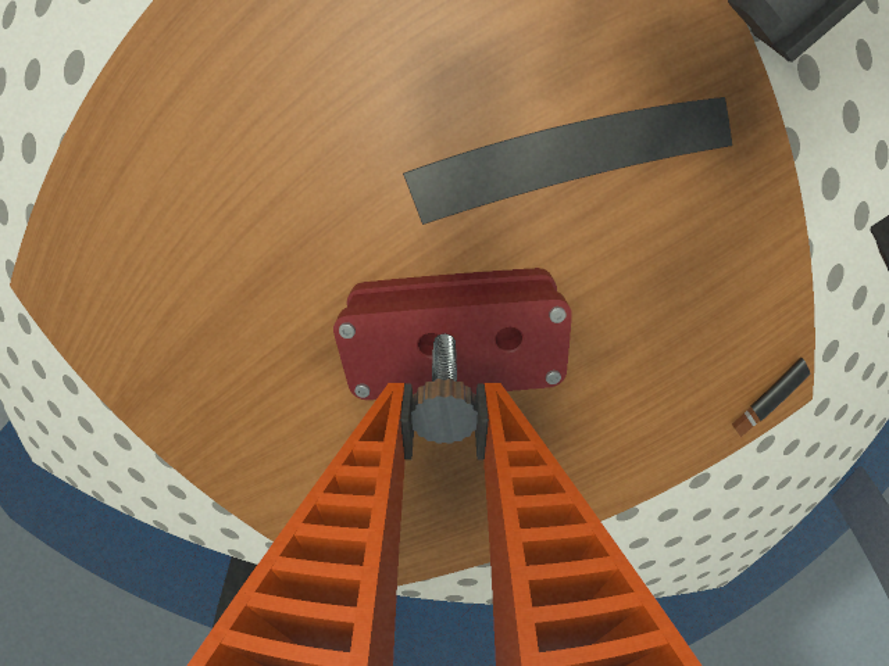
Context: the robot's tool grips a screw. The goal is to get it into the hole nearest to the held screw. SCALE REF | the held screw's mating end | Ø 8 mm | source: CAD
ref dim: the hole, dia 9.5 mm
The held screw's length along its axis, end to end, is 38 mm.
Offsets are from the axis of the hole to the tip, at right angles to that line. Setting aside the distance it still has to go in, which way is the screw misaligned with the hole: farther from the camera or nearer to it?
Nearer
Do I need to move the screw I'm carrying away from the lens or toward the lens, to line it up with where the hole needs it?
I need to move it away from the lens.
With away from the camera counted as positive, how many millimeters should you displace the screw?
1.9 mm
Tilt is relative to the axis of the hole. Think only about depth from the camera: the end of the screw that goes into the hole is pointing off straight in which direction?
Toward the camera
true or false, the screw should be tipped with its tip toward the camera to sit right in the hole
false
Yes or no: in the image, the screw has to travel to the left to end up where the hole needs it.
Yes
